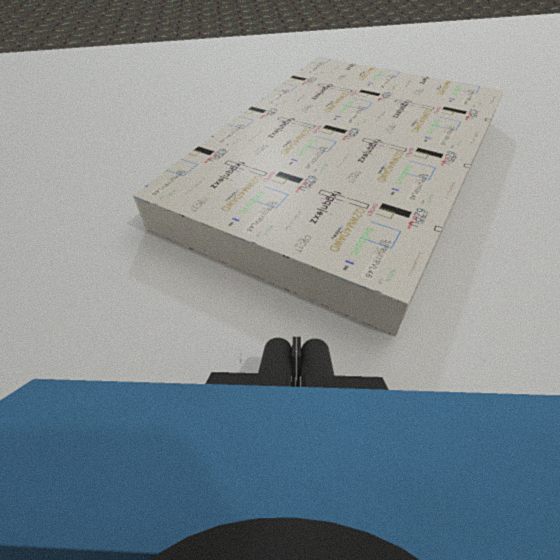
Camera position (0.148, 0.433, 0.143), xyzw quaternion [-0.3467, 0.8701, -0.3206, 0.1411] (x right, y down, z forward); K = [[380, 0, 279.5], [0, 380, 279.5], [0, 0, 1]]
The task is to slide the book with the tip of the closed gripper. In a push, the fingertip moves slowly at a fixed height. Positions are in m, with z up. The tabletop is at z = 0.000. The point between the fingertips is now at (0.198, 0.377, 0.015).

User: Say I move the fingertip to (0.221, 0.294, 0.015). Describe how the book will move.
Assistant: It slides, and turns counterclockwise by about 10° (seen from above).

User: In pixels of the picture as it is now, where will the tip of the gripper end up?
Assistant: (371, 220)

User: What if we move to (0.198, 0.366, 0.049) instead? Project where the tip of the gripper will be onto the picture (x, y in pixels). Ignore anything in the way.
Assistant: (319, 277)
